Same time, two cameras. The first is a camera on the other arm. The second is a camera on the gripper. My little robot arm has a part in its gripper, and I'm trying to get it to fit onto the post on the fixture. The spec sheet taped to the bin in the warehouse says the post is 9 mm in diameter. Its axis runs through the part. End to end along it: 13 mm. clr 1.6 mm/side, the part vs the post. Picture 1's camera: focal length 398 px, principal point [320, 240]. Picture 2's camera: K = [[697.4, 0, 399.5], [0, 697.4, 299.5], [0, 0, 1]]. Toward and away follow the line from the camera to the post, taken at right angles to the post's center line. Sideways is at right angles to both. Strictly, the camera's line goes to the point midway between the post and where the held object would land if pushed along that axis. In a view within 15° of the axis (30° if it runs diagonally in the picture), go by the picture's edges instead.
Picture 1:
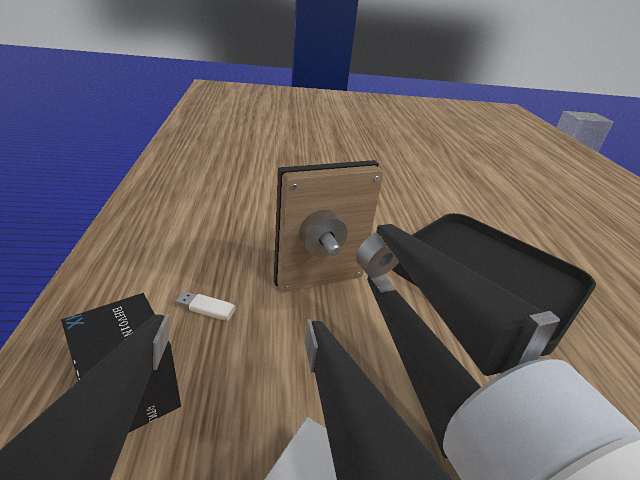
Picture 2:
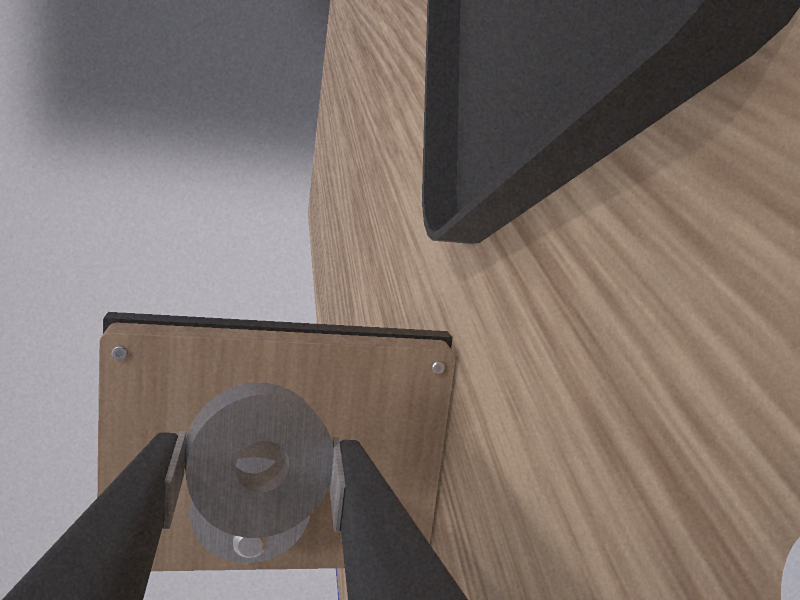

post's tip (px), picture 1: [336, 251]
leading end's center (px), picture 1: [375, 247]
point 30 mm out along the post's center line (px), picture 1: [354, 278]
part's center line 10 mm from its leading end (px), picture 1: [383, 256]
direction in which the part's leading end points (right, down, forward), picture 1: [-0.50, -0.62, 0.60]
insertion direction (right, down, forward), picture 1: [-0.37, -0.55, 0.75]
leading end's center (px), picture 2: [255, 449]
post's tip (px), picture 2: [250, 545]
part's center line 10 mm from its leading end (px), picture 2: [260, 462]
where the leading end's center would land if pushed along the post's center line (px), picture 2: [255, 442]
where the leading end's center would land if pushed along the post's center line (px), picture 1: [372, 245]
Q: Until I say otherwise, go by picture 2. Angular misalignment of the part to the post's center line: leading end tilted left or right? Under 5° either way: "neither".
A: left
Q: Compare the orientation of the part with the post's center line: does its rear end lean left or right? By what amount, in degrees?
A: 8° right
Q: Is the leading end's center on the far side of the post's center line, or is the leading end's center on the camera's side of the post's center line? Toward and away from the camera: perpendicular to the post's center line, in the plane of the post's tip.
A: camera's side
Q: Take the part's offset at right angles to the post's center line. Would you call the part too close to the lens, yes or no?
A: Yes
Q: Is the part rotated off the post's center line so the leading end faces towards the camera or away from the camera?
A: away
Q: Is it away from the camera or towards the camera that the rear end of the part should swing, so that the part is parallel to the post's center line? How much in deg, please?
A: 9° away
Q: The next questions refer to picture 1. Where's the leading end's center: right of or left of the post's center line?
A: right
